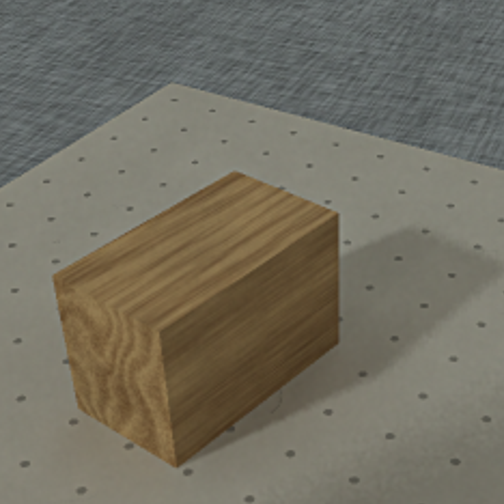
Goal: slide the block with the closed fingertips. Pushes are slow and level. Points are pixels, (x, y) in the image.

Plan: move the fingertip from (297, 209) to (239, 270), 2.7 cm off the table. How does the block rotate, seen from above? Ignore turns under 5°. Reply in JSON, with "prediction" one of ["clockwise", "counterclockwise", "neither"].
{"prediction": "neither"}
